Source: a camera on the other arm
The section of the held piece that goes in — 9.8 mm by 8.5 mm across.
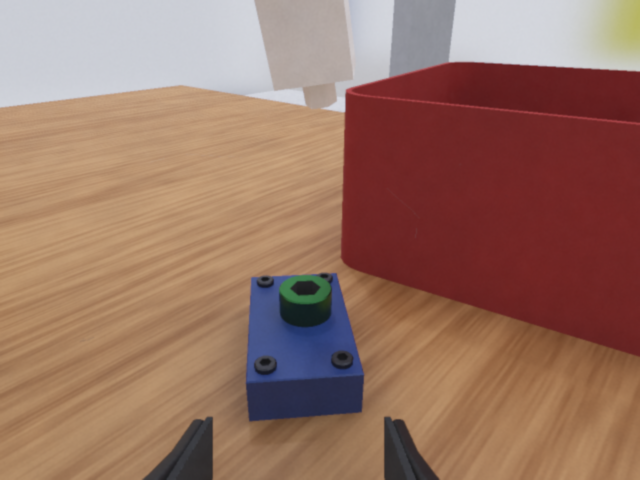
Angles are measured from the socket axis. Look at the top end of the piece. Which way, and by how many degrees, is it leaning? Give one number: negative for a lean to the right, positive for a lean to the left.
+10°
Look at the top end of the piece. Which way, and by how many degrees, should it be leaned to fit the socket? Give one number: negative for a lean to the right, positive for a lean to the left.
-10°
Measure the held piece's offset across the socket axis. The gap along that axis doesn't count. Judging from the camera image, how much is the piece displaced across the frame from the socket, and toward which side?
5 mm toward the right
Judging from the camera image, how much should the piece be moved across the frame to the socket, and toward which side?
5 mm toward the left
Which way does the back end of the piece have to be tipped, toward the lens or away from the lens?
Away from the lens
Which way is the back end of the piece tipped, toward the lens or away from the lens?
Toward the lens
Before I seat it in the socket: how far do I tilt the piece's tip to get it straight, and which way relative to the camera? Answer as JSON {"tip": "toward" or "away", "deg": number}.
{"tip": "toward", "deg": 7}
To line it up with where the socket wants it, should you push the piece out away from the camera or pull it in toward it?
Pull in
